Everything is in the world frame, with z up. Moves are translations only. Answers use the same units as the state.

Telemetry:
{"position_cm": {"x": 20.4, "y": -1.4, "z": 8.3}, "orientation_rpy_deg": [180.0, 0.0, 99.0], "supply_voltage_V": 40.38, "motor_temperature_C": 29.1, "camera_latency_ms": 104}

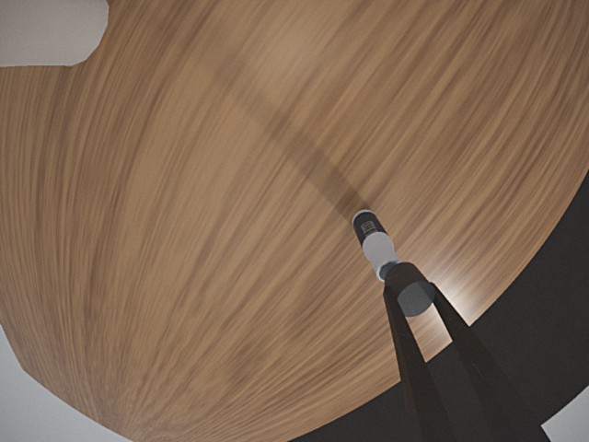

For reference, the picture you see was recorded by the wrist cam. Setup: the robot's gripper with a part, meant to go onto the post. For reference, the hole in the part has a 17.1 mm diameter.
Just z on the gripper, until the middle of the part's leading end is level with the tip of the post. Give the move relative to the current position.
{"x": 0.0, "y": 0.0, "z": -0.7}
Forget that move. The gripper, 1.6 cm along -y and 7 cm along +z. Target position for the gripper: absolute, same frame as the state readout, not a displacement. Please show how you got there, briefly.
Now at {"x": 20.4, "y": -1.4, "z": 8.3}
Move by {"x": 0.0, "y": -1.6, "z": 7.0}
x: 20.4 + 0.0 = 20.4
y: -1.4 - 1.6 = -3.0
z: 8.3 + 7.0 = 15.3
So: {"x": 20.4, "y": -3.0, "z": 15.3}
